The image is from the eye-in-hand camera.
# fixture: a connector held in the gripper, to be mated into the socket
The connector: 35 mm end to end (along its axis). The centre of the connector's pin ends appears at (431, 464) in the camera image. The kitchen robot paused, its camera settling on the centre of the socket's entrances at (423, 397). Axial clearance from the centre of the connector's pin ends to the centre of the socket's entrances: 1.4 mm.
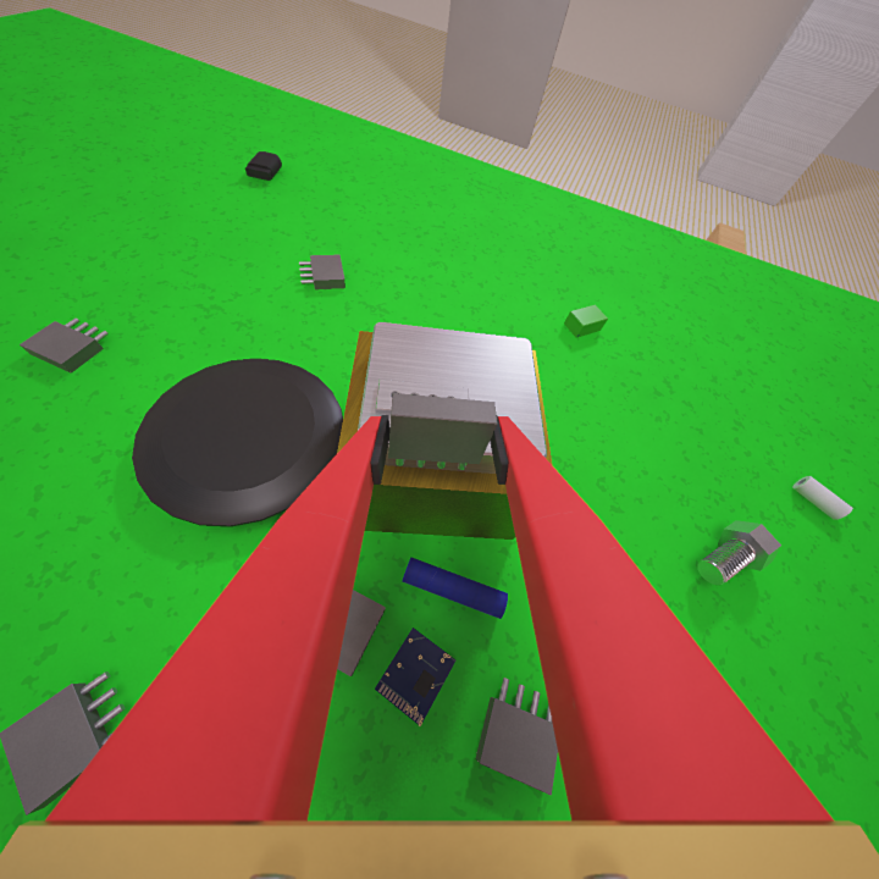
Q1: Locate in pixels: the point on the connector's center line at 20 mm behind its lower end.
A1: (438, 435)
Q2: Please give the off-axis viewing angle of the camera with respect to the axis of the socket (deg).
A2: 37.4
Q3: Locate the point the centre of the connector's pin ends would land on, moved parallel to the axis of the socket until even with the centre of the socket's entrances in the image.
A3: (430, 466)
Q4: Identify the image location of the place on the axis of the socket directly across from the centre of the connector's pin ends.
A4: (424, 395)
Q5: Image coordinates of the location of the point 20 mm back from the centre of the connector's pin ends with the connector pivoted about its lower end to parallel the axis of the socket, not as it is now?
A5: (437, 438)
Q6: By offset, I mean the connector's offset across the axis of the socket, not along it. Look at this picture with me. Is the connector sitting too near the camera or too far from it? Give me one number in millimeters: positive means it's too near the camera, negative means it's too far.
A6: +32 mm
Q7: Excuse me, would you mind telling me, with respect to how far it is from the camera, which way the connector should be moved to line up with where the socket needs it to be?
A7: Farther from the camera
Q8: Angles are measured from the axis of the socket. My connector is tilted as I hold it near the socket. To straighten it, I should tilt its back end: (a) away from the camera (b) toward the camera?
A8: b
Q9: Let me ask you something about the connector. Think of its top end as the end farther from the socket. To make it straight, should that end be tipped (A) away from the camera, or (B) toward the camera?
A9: B
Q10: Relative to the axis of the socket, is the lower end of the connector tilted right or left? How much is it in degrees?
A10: 0.0 degrees
